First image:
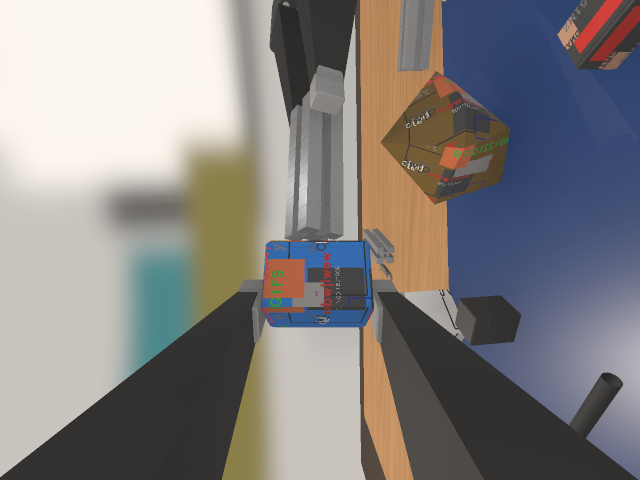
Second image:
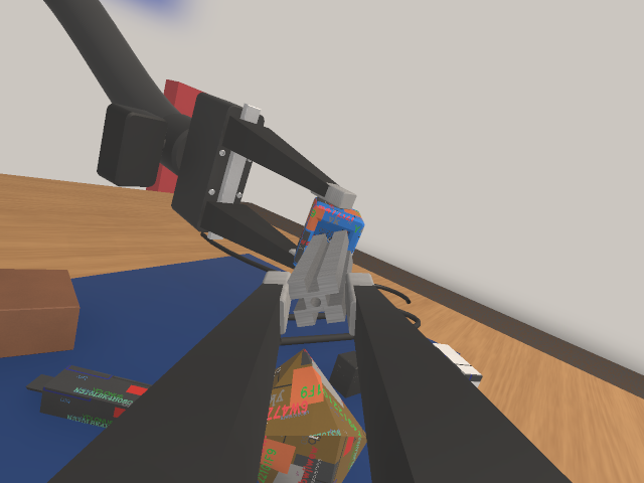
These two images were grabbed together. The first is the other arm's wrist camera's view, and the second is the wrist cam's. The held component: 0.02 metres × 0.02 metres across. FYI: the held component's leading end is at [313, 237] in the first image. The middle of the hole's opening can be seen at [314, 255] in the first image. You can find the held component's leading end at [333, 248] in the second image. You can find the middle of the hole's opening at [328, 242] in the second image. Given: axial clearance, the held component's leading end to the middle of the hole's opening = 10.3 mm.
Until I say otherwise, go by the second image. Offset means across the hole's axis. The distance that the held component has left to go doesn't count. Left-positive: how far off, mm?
-2.6 mm
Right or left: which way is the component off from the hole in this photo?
It's off to the right.
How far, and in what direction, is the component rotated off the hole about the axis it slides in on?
33 degrees counterclockwise
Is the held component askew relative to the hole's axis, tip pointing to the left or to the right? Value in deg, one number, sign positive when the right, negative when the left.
7
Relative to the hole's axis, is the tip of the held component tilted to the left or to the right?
right
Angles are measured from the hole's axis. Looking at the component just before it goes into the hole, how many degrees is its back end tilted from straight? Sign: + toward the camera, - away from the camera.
+2°
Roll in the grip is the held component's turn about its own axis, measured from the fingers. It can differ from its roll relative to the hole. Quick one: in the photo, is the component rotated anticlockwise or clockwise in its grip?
It's rotated anticlockwise in its grip.
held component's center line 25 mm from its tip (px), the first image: [314, 189]
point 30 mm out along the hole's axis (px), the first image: [314, 198]
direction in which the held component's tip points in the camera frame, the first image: [-0.02, 0.95, -0.31]
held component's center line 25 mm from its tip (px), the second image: [328, 262]
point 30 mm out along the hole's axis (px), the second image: [329, 259]
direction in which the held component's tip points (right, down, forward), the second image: [0.13, -0.29, 0.95]
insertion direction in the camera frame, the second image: [0.00, -0.32, 0.95]
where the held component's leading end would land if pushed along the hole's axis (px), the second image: [332, 243]
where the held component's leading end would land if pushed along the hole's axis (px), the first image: [313, 257]
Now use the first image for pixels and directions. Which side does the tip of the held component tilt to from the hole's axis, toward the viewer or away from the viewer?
away
